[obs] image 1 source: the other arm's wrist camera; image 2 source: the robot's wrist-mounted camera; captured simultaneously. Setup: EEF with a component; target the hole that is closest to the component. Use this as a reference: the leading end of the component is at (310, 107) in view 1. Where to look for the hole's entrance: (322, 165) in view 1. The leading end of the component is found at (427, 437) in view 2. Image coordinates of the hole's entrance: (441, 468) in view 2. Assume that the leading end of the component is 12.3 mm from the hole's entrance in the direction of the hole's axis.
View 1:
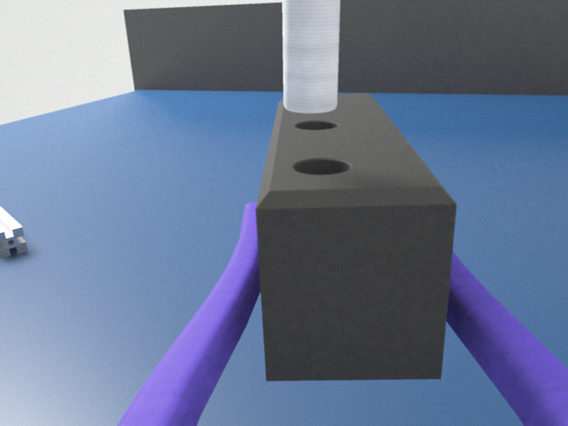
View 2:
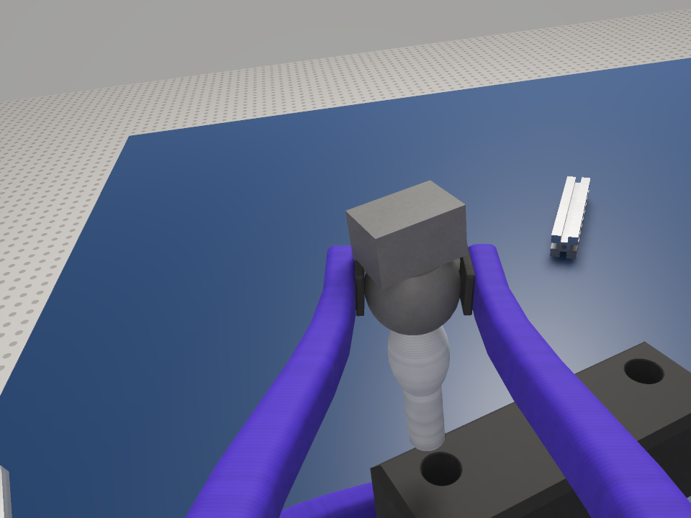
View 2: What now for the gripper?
Swing the component's back end 3° away from the camera, pivoting on its tip. Move the component 3 mm right and 1 mm towards the camera. Then guide it straight in.
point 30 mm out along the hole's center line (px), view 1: (320, 5)
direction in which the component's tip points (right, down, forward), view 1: [0.01, 0.91, 0.41]
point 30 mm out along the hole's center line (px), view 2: (437, 391)
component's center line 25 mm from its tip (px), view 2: (420, 372)
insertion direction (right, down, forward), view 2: [0.11, 0.84, 0.53]
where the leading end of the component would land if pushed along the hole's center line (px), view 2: (428, 467)
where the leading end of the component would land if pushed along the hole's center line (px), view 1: (311, 170)
